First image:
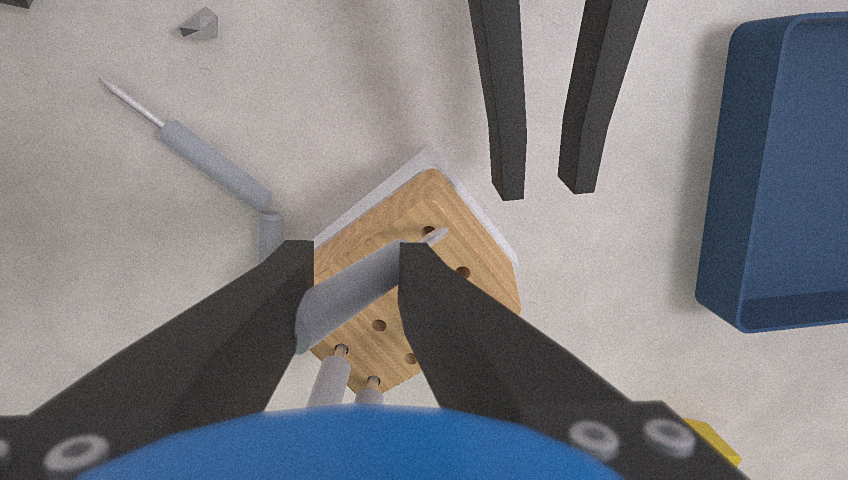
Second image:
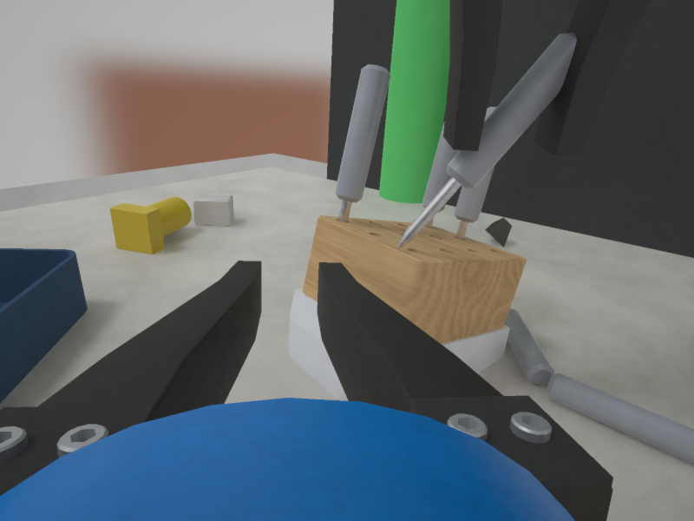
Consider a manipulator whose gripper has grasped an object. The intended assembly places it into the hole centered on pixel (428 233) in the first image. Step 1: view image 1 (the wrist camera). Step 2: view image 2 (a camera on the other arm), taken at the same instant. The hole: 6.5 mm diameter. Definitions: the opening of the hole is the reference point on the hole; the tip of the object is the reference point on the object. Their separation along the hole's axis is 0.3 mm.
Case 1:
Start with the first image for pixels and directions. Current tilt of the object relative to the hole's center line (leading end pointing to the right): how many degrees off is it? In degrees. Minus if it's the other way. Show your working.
Leading end at [448, 227]
50 mm back along its center line: [377, 273]
If it were straight, that would be at [447, 297]
The difference has a component of 71.4 px to the left
At about 3.31 px/mm, that's 71.4 / 3.31 = 21.6 mm
Its tail end leans asin(21.6 / 50) = 26° that way, so its leading end points to the right
Answer: 26

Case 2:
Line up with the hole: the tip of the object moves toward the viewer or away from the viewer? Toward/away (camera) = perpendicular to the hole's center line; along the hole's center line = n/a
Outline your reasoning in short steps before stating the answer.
The first image: leading end at [448, 227], hole at [428, 233]
The second image: leading end at [398, 248], hole at [415, 250]
Let g be the gap along the axis, d the offset away from the first image's camera, and s the offset to the right in the first image
s ≈ 7.6 mm
In the first image it looks -3.0 mm out along the axis: 0.43 g + 0.9 d - 0.04 s = -3.0
In the second image it looks -0.6 mm out along the axis: 0.98 g + 0.18 d - 0.04 s = -0.6
Solving: g = 0.3 mm, d = -3.1 mm
Answer: Away

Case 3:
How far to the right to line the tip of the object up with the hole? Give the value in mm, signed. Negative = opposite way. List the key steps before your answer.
Leading end at [448, 227], hole at [428, 233]
Gap along the axis ≈ 0.3 mm
Pushed straight in, it lands at [448, 227]
Its miss has a component of 19.4 px to the right
Scale that way ≈ 2.56 px/mm
Offset = 19.4 / 2.56 = 7.6 mm
Answer: -7.6
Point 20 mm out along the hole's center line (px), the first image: [426, 257]
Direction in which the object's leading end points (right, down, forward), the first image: [0.48, -0.30, 0.83]
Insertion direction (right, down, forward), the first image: [0.05, -0.44, 0.90]
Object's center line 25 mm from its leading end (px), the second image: [442, 197]
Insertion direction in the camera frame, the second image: [-0.22, 0.94, 0.25]
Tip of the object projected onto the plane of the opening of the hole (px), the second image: [398, 248]
